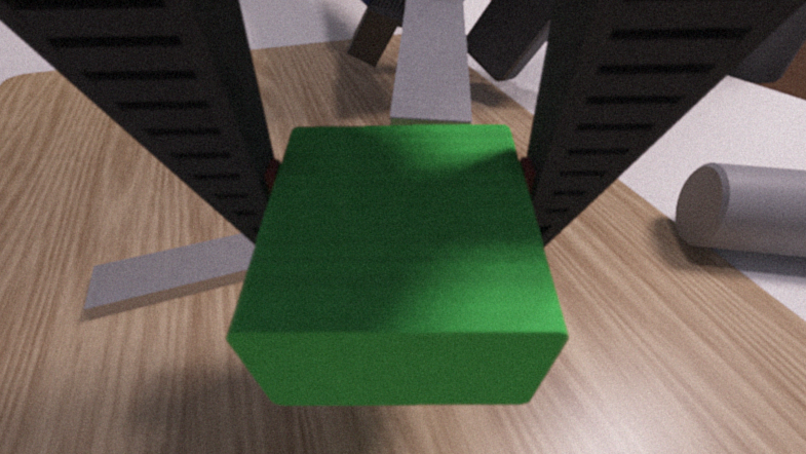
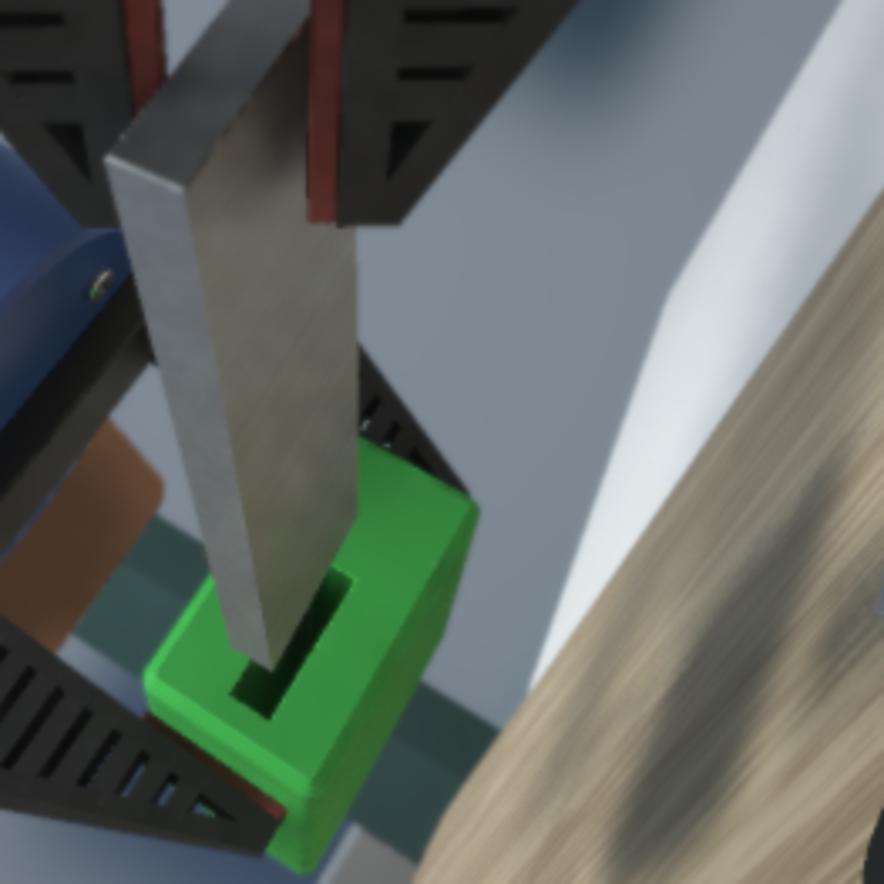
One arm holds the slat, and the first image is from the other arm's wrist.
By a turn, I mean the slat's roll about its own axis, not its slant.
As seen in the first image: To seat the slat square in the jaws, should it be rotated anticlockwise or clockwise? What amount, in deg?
Clockwise, 30°

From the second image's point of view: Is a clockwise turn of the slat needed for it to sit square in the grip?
No

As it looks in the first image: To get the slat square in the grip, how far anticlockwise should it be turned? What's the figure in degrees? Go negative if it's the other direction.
-30
